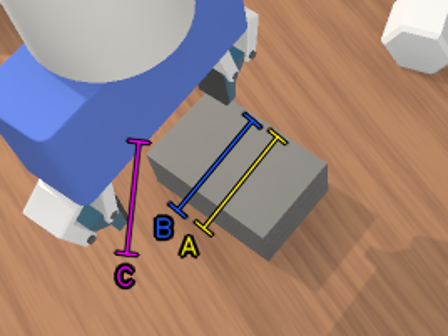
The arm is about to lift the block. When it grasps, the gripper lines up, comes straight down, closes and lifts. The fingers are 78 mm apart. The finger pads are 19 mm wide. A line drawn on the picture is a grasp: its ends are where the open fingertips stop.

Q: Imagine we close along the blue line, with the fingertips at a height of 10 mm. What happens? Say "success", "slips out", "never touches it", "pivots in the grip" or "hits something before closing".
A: success
